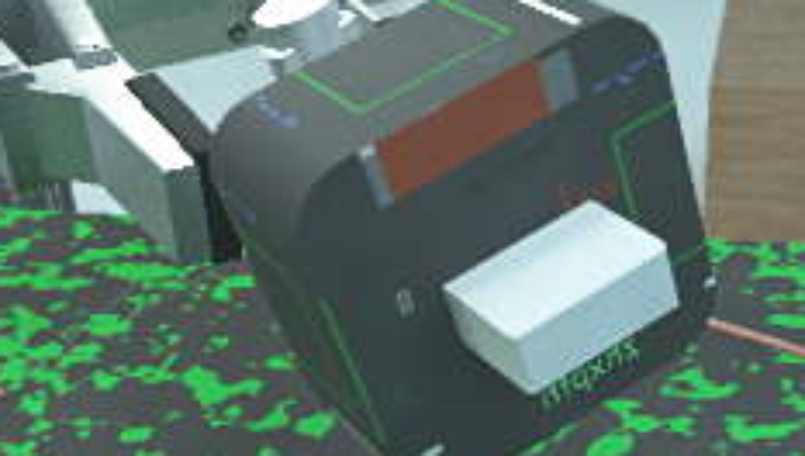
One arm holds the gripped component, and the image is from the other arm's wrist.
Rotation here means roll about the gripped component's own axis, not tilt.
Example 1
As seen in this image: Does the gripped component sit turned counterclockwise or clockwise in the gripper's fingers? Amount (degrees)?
14 degrees counterclockwise
